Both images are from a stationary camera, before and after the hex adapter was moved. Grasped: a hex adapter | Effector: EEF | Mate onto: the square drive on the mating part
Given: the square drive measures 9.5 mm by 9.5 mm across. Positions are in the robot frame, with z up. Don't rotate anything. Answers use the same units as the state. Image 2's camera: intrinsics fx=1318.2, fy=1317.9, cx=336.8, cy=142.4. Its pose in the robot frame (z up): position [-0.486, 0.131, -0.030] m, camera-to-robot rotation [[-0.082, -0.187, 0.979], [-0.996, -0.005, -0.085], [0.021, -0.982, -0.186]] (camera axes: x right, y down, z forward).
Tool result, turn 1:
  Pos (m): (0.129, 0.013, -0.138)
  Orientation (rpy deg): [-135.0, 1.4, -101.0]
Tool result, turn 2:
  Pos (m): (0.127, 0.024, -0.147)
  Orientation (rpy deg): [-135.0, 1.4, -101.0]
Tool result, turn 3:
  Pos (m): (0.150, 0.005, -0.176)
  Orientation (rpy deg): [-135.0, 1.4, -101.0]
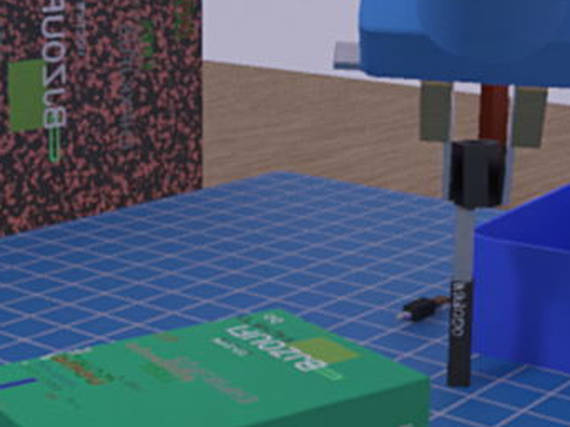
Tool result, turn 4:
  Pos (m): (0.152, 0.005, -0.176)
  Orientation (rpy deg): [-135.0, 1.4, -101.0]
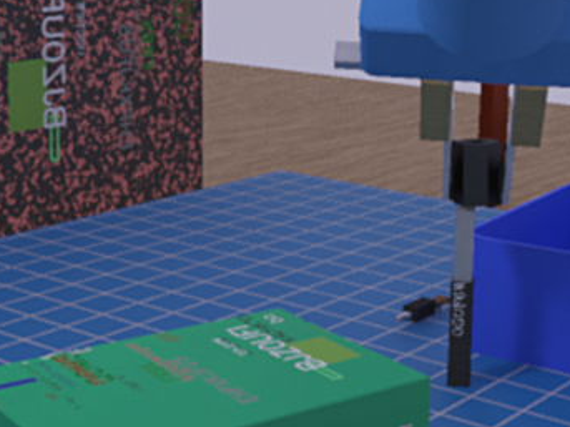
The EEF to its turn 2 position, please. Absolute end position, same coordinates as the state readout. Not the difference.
(0.127, 0.024, -0.147)
